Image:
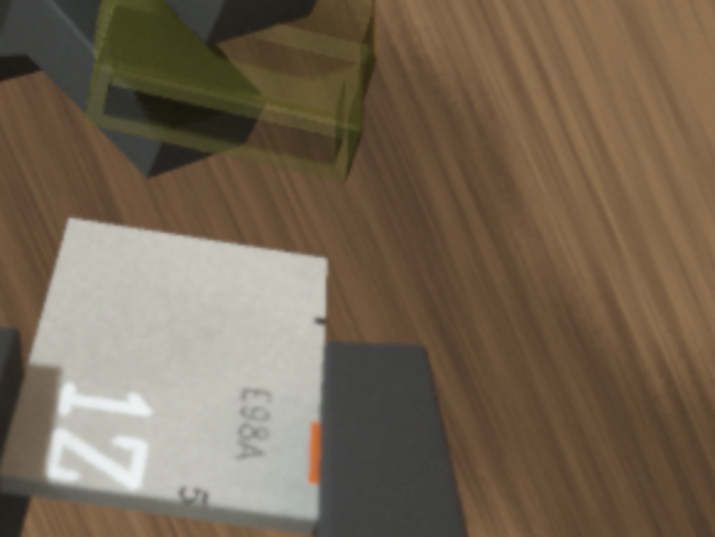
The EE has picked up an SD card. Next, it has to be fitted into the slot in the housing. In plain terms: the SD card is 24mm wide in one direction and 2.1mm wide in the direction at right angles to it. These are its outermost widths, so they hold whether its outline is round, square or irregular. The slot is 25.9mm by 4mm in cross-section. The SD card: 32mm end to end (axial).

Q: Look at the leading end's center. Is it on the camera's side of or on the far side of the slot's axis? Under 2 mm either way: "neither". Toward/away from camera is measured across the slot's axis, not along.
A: camera's side
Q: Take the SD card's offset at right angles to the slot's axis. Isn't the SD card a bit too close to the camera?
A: Yes
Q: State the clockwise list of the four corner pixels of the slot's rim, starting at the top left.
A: (108, 84), (343, 139), (334, 168), (102, 114)
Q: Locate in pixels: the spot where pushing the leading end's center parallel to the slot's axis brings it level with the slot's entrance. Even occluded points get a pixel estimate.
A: (220, 105)
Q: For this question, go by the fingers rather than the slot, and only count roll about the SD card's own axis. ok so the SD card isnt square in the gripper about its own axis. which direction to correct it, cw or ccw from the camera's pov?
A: ccw
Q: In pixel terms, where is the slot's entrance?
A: (223, 127)
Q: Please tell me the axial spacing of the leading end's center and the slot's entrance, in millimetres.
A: 24.7
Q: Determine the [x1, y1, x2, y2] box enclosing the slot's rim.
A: [102, 84, 343, 168]
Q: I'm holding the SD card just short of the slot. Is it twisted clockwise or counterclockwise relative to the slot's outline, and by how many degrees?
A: Counterclockwise, 4 degrees.
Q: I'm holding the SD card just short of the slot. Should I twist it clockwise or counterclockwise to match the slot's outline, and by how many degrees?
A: Clockwise, 4 degrees.
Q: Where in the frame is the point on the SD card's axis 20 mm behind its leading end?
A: (175, 395)
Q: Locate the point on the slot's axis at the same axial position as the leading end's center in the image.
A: (201, 268)
